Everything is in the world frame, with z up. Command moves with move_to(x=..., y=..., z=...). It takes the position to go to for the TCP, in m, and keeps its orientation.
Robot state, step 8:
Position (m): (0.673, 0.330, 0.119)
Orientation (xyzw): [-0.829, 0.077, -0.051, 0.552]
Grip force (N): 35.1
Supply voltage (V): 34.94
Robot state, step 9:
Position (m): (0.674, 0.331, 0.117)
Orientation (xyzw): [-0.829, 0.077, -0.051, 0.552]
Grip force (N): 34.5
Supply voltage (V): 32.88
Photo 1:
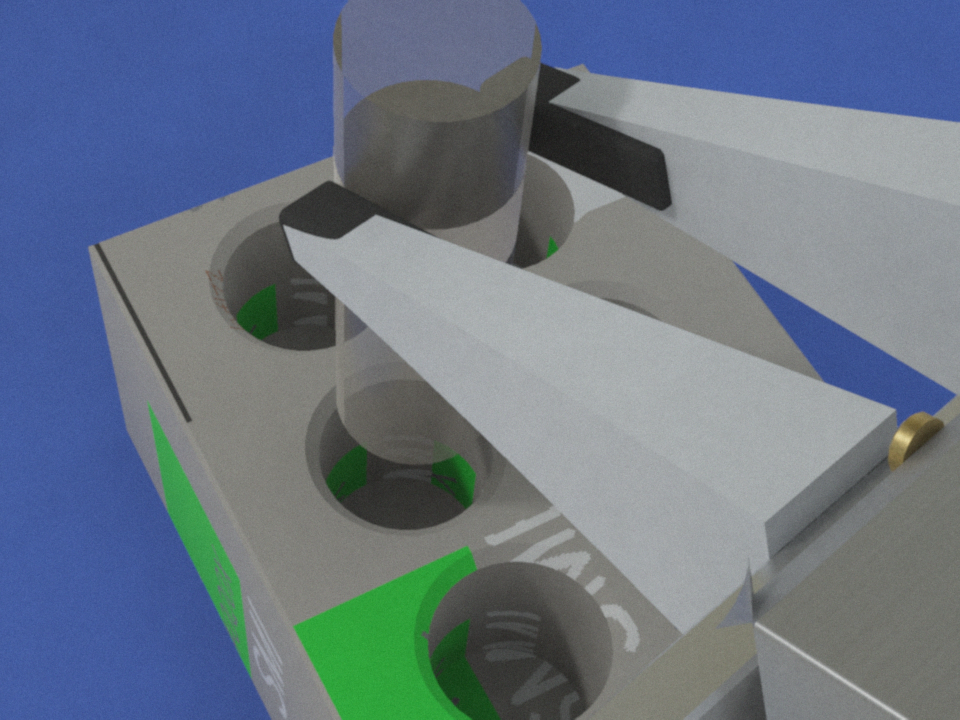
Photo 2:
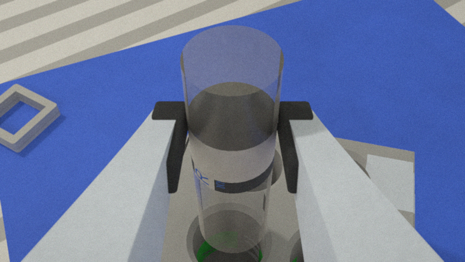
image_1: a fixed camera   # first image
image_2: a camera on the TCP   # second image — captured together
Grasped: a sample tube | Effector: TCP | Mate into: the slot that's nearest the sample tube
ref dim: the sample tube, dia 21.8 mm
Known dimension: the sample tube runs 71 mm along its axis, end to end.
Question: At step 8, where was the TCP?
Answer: (0.673, 0.330, 0.119)
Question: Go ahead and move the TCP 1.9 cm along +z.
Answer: move_to(x=0.674, y=0.331, z=0.136)
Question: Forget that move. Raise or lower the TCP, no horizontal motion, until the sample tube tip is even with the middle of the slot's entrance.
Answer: move_to(x=0.674, y=0.331, z=0.106)
